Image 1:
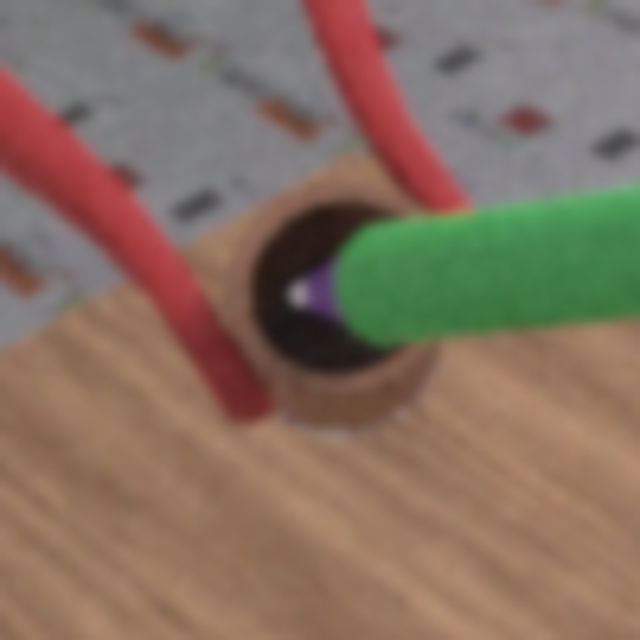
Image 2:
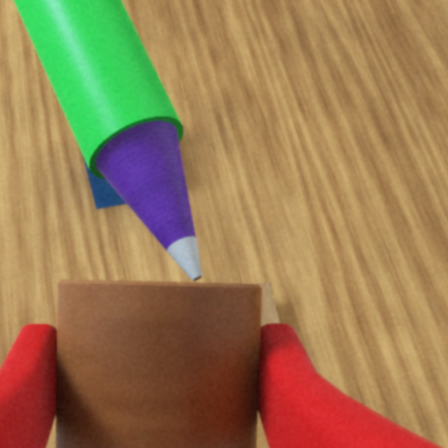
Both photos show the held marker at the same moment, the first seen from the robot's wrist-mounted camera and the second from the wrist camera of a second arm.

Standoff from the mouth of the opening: 0.5 mm
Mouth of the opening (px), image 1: (341, 287)
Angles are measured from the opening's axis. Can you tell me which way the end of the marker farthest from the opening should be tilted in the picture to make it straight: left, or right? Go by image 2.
Right
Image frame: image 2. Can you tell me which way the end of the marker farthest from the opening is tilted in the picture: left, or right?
Left
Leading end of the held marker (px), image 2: (197, 278)
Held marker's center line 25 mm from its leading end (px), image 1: (433, 278)
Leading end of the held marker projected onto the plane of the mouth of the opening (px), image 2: (197, 282)
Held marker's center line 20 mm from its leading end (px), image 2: (127, 128)
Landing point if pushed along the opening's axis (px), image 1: (296, 295)
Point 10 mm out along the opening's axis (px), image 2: (162, 190)
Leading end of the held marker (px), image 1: (296, 295)
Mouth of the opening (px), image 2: (159, 281)
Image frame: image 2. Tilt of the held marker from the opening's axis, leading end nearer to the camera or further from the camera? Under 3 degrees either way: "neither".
Nearer
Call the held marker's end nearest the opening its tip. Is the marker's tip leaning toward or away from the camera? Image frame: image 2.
It's leaning toward the camera.
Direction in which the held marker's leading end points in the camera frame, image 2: [0.39, 0.89, -0.25]
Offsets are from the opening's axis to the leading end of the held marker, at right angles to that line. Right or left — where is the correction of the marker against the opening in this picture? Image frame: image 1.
Right
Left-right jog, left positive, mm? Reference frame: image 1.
-4.3 mm
